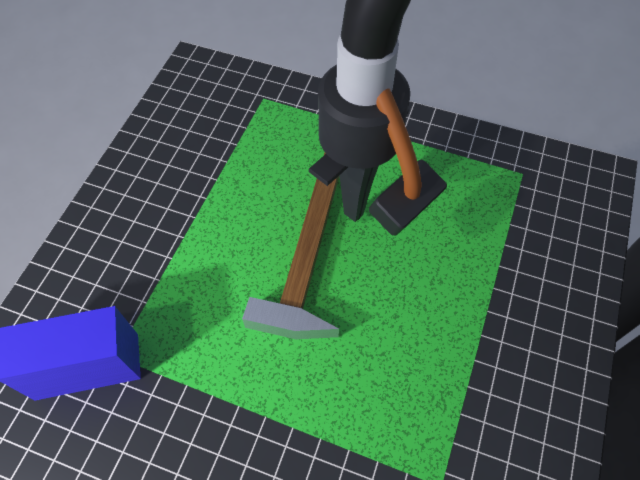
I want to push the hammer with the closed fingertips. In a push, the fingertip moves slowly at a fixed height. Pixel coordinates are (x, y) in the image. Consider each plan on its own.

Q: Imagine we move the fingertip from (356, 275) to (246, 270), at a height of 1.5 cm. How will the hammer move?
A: It slides, and turns counterclockwise by about 60° (seen from above).

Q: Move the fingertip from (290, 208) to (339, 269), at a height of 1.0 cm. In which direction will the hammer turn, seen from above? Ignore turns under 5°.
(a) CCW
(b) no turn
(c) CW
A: c

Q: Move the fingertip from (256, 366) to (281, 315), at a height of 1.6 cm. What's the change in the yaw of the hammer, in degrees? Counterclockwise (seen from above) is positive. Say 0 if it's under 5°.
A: 0

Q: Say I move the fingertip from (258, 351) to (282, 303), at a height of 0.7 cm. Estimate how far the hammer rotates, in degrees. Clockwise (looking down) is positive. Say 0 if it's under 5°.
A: 22

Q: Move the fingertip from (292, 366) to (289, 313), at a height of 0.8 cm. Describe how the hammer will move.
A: It slides along with almost no turn.
